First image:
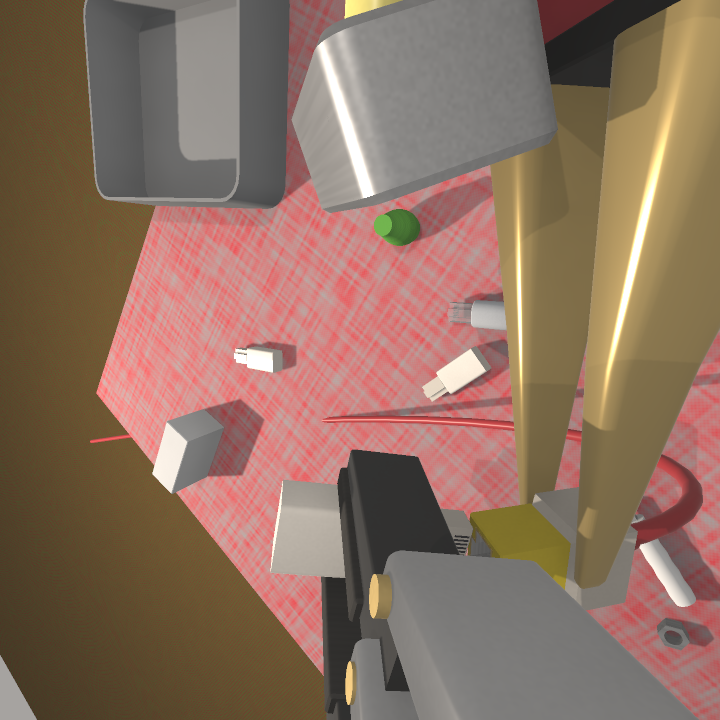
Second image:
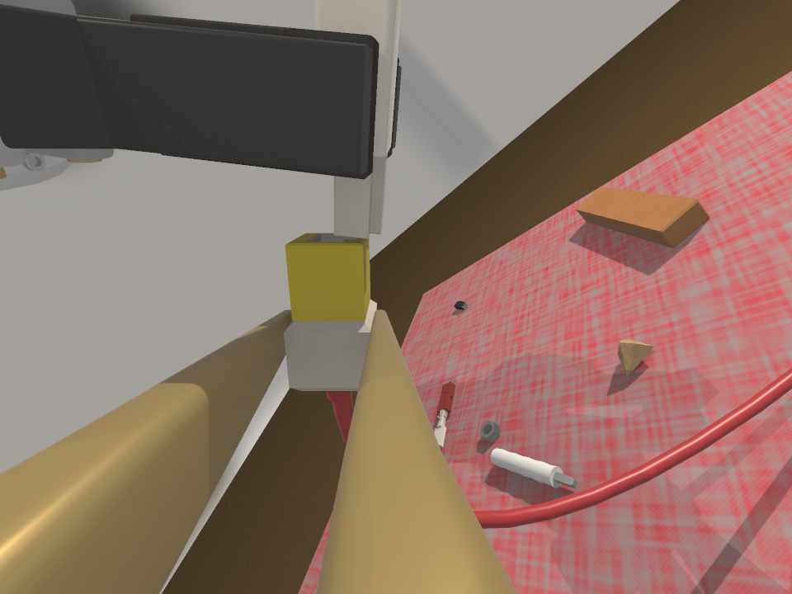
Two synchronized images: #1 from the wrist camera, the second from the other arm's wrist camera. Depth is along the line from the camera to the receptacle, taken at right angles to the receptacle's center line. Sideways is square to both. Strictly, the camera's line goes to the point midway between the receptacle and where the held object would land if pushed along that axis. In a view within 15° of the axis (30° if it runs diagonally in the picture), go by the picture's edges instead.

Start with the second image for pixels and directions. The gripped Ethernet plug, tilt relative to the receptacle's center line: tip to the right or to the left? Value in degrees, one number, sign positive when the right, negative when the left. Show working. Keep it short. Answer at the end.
Tip at (355, 228)
30 mm back along its center line: (360, 54)
If it were straight, that would be at (349, 60)
The difference has a component of 10.0 px to the right
At about 5.8 px/mm, that's 10.0 / 5.8 = 1.7 mm
Its rear end leans asin(1.7 / 30) = 3° that way, so its tip points to the left
Answer: -3
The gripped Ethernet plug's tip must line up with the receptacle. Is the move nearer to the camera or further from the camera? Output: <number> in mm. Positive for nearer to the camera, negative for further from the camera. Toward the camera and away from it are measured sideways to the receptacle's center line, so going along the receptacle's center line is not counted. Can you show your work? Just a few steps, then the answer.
The second image: tip at (355, 228), receptacle at (330, 237)
The first image: tip at (462, 540), receptacle at (482, 562)
Let g be the gap along the axis, d the offset away from the second image's camera, and s the offset to the right in the second image
s ≈ 5.1 mm
In the second image it looks 1.8 mm out along the axis: 0.99 g + 0.14 d = 1.8
In the first image it looks -5.3 mm across the axis (down is positive): 0.82 d - 0.57 s = -5.3
Solving: g = 2.2 mm, d = -2.9 mm
Answer: -2.9
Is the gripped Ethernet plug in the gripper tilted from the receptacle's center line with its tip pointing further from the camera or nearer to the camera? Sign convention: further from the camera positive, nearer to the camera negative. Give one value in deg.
12
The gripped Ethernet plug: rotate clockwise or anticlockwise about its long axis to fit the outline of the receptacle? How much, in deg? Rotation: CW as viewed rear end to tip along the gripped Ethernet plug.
Anticlockwise, 2°
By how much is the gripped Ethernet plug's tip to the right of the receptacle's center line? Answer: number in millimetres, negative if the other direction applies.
5.1
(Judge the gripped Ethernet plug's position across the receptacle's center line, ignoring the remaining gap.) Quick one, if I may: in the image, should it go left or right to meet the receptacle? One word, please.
left
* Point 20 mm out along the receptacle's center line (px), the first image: (396, 577)
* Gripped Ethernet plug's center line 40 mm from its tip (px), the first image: (291, 526)
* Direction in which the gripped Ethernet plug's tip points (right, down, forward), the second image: [-0.09, 0.87, 0.49]
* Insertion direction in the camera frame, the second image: [0.00, 0.95, 0.30]
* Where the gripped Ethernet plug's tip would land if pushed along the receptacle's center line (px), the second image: (355, 239)
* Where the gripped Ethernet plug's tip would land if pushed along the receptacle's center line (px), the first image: (471, 539)
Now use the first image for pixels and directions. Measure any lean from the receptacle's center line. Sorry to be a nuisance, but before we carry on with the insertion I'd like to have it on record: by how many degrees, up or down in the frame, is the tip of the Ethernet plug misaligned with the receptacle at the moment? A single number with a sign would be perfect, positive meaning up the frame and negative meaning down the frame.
-12°
